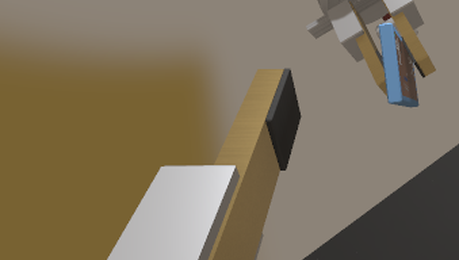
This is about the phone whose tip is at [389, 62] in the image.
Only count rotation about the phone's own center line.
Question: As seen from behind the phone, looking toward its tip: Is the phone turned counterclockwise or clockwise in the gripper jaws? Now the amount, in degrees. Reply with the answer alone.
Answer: 22 deg counterclockwise
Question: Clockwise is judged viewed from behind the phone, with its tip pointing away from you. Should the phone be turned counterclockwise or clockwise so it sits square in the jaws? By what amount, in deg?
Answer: 22 deg clockwise
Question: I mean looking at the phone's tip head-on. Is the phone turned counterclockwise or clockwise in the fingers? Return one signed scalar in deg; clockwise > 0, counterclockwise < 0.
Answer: 22
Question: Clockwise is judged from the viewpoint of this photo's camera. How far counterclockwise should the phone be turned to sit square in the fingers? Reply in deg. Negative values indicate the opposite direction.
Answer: 22
